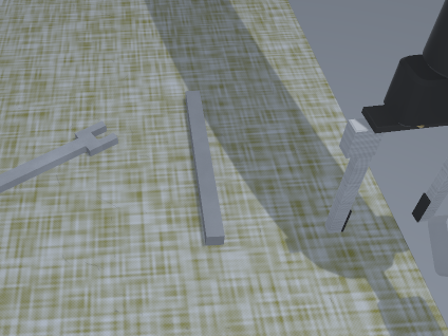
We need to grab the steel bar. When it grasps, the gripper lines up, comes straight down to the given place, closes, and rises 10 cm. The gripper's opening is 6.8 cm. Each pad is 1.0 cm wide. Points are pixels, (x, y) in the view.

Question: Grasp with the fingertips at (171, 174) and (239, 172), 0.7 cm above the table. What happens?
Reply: It's held firmly, and lifts cleanly.
